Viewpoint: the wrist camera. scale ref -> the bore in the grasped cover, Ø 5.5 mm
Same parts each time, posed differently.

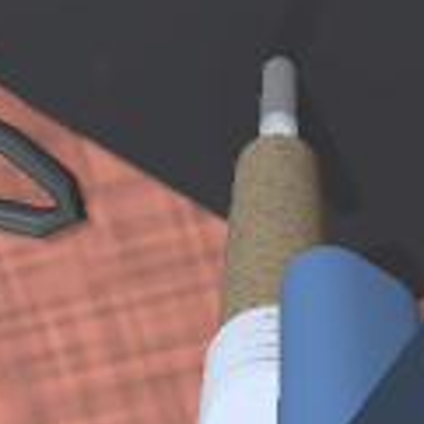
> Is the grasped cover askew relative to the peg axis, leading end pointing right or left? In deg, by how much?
0.0°
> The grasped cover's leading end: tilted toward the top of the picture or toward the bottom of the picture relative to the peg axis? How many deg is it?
0.0°
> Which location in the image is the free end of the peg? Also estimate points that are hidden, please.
(278, 132)
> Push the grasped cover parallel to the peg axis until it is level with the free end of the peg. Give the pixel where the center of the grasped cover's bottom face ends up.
(278, 132)

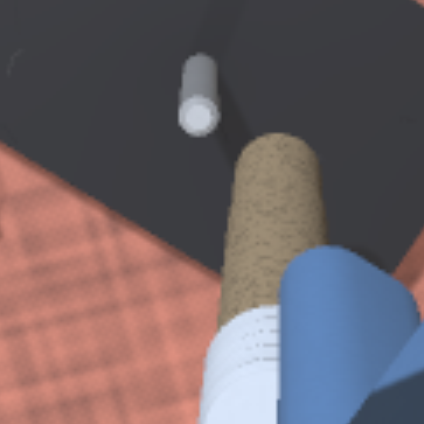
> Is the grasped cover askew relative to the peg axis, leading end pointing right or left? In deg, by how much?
right, 2.5°
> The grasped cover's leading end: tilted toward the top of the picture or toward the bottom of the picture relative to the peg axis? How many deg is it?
up, 3.4°
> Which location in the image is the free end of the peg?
(198, 117)
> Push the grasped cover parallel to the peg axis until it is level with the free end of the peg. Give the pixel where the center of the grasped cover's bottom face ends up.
(275, 160)

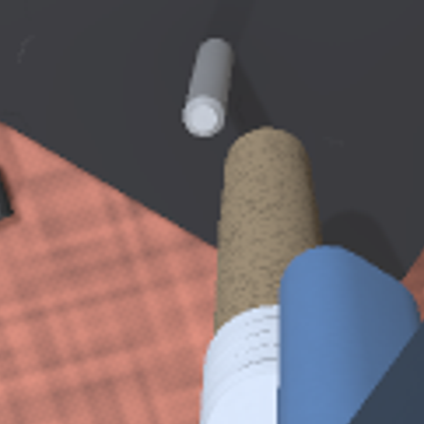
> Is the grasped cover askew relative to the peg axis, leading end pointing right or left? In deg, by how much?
left, 1.2°
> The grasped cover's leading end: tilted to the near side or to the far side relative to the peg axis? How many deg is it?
near side, 0.5°
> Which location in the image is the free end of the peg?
(203, 118)
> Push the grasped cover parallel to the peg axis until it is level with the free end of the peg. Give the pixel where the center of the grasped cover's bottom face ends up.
(267, 164)

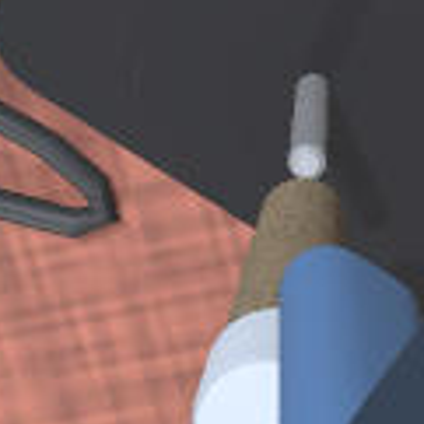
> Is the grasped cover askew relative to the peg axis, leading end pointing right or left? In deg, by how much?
right, 1.2°
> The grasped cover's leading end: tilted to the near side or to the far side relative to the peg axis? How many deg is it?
far side, 7.8°
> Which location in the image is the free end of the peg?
(307, 164)
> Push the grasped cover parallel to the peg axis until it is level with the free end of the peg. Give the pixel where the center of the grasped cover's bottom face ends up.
(307, 163)

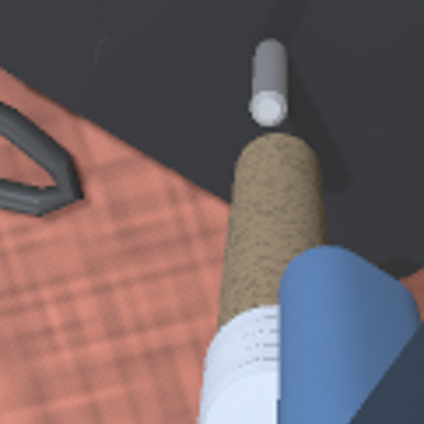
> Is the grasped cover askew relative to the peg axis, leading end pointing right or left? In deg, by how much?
0.0°
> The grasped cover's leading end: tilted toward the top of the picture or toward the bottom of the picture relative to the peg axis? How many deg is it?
0.0°
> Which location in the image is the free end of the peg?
(268, 109)
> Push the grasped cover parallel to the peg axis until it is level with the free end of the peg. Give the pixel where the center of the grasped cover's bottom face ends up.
(278, 116)

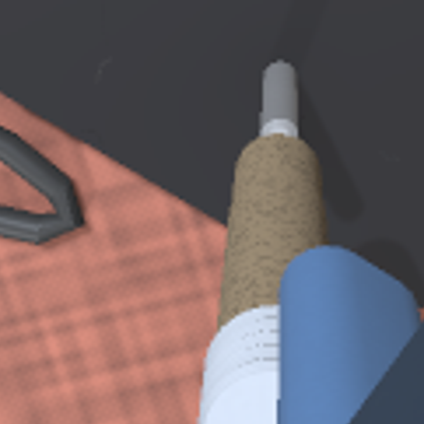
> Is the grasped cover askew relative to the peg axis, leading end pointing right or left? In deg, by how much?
0.0°
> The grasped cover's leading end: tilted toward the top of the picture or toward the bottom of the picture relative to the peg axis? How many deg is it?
0.0°
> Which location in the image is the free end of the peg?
(279, 138)
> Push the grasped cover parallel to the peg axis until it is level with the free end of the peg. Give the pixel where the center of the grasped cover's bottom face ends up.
(278, 138)

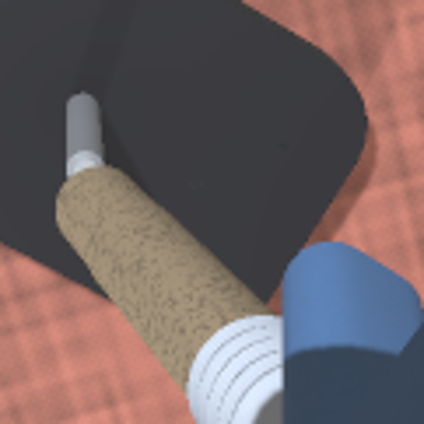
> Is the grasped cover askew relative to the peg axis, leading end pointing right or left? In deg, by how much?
left, 11.8°
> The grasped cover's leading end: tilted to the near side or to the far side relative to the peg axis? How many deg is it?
far side, 1.1°
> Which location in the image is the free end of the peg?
(85, 171)
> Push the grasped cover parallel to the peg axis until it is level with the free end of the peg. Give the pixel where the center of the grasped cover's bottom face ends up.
(95, 165)

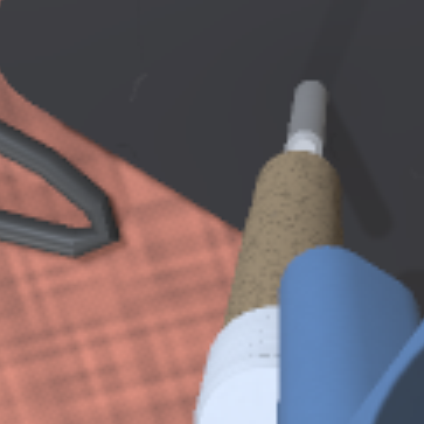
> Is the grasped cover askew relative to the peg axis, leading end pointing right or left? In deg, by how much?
left, 0.2°
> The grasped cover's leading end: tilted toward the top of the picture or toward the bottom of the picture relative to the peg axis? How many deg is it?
down, 0.2°
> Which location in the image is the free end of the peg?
(304, 150)
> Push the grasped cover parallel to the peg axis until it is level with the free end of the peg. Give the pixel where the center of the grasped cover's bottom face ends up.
(304, 150)
